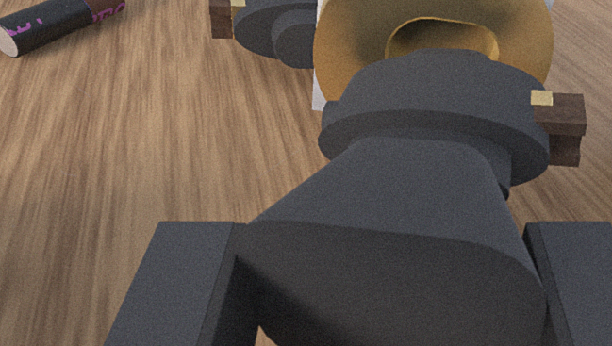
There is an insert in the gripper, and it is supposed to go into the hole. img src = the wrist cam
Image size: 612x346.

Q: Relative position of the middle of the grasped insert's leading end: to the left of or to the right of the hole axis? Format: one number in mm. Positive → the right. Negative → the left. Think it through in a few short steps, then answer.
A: Tip at (448, 76), hole at (443, 57)
Gap along the axis ≈ 6.7 mm
Pushed straight in, it lands at (446, 64)
Its miss has a component of 1.6 px to the right
Scale that way ≈ 3.21 px/mm
Offset = 1.6 / 3.21 = 0.5 mm
So: 0.5
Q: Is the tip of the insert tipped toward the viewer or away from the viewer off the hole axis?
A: Away
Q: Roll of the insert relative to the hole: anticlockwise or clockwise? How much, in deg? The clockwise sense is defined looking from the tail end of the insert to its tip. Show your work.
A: Across its tip, its midline runs from (401, 74) to (497, 78)
Matched to the hole, that would run from (401, 64) to (495, 88)
So it's rolled about 14° anticlockwise
So: Anticlockwise, 14°
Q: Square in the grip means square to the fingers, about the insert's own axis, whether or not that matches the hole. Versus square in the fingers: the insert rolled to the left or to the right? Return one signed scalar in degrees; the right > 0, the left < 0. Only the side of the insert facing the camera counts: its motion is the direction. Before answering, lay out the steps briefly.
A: Across its tip, its midline runs from (401, 74) to (497, 78)
Square in the fingers, that would run from (401, 70) to (496, 82)
So it's rolled about 5° to the left
So: -5
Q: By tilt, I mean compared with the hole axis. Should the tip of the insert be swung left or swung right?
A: It should be swung left.
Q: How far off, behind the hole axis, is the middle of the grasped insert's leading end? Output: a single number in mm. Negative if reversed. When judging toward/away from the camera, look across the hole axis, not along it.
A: 2.9
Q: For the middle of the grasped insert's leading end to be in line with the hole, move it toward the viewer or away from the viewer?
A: Toward
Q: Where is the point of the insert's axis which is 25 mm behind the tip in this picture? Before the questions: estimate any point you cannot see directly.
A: (435, 123)
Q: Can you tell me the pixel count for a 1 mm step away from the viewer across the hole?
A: 2.8
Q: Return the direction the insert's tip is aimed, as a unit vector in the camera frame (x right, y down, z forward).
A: [0.21, -0.62, 0.76]
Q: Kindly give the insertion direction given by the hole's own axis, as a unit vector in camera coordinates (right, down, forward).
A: [-0.01, -0.67, 0.75]
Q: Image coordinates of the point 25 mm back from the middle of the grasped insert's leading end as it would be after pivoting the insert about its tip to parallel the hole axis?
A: (456, 128)
